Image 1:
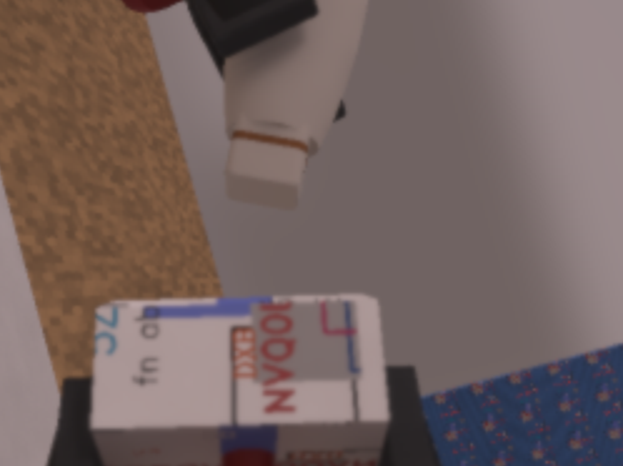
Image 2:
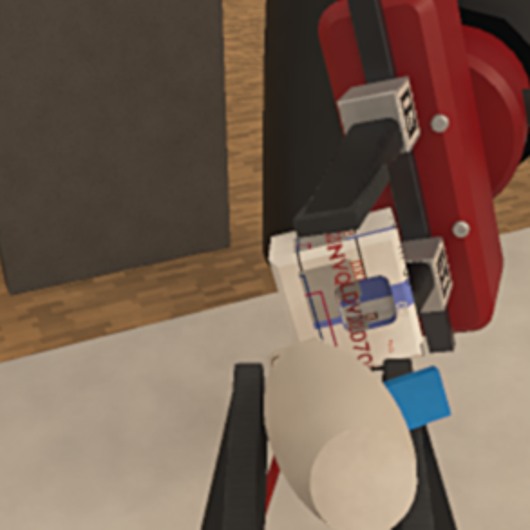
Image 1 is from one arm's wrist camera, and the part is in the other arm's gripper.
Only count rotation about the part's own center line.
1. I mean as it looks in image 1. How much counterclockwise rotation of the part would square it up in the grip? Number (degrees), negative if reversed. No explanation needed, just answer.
15
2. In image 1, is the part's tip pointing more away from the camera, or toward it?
Toward
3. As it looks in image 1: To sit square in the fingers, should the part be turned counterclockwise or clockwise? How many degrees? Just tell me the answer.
15° counterclockwise
